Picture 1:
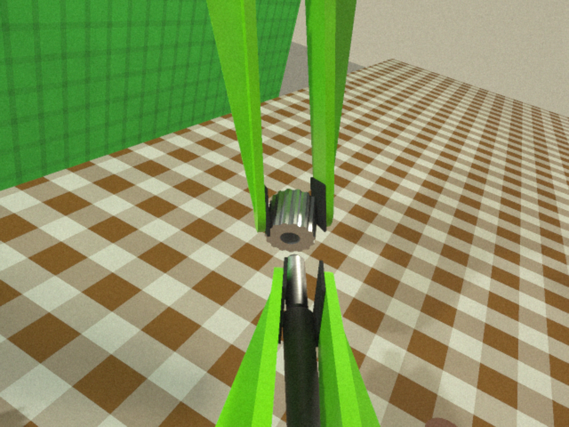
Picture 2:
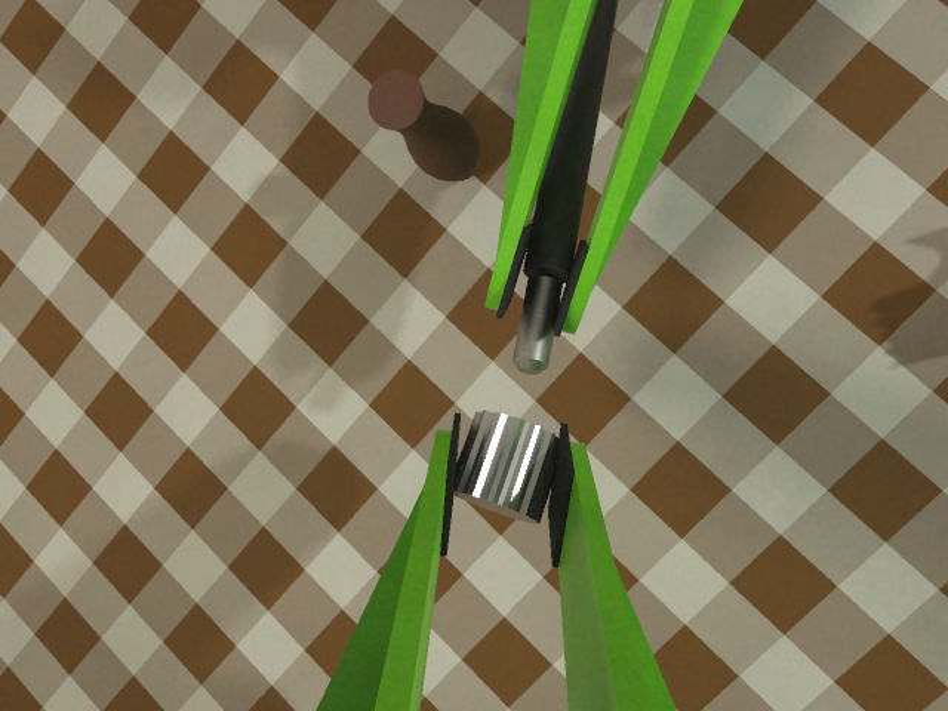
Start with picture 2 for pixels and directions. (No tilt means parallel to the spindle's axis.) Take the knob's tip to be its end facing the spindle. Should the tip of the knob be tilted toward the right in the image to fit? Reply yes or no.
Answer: no
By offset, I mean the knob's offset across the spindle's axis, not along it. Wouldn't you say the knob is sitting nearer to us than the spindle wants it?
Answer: No
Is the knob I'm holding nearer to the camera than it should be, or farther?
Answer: It's farther than it should be.
